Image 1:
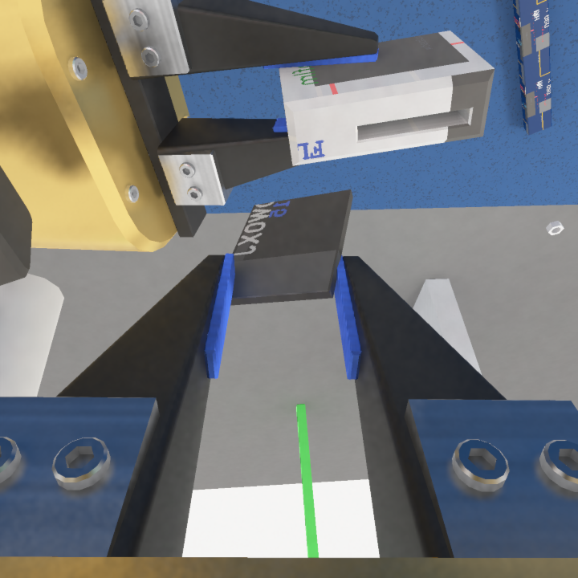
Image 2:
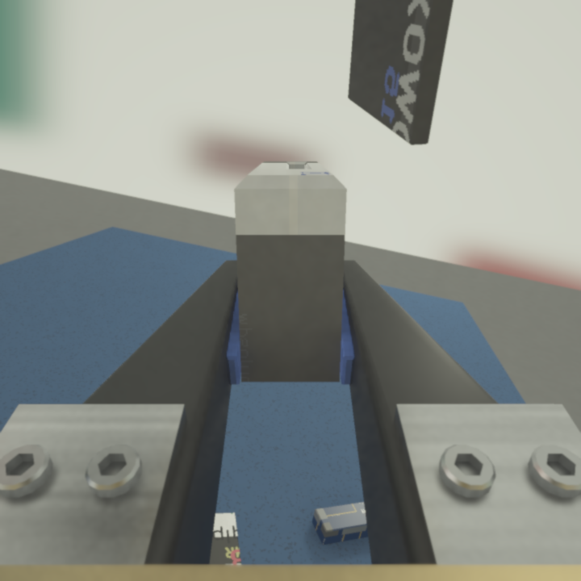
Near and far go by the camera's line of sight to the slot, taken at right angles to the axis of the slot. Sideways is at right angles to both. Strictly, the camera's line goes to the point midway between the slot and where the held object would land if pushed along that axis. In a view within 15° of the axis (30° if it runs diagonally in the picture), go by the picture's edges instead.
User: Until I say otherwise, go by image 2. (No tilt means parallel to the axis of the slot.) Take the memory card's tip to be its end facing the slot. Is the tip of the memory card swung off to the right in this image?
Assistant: No.
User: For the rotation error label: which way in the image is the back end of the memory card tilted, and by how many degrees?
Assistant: Right, 2°
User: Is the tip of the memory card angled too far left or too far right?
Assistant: Too far left
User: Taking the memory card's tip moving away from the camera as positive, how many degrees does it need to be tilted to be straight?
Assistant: -16°
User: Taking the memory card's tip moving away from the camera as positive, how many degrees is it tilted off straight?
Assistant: 16°
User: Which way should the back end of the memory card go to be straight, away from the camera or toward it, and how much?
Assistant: Away from the camera, 16 degrees.
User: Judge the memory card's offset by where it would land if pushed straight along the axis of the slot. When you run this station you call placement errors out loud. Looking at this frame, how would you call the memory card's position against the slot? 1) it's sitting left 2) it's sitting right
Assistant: 2
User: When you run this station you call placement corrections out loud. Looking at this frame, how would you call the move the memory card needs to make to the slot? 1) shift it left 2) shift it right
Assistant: 1
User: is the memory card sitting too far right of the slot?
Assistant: yes
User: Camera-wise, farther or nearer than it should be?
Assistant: Nearer
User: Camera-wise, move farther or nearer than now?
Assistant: Farther
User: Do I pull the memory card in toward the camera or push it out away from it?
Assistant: Push it out away from the camera, 26.4 mm.
